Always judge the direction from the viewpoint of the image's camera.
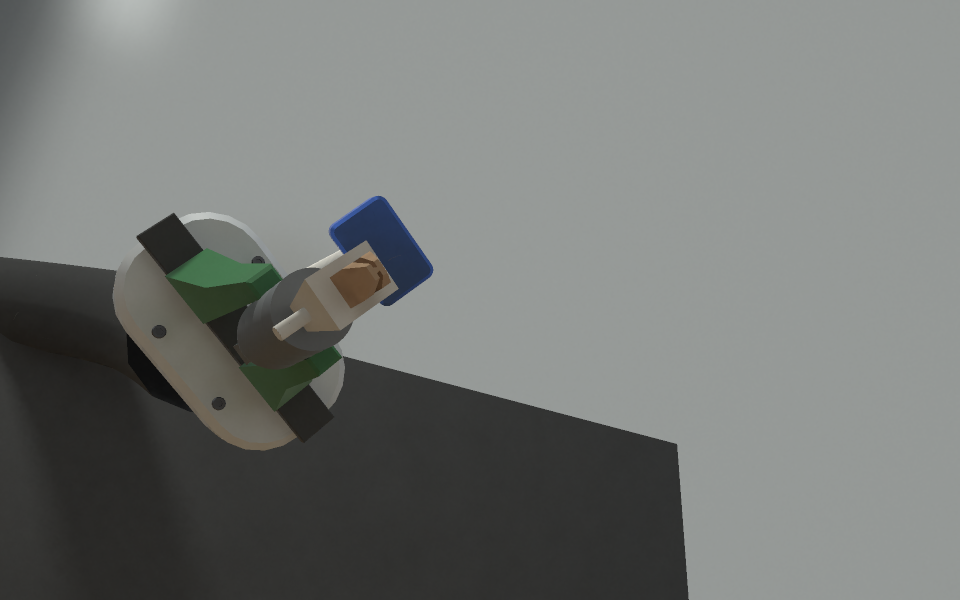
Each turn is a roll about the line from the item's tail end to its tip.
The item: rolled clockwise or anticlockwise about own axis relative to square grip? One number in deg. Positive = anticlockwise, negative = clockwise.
-4
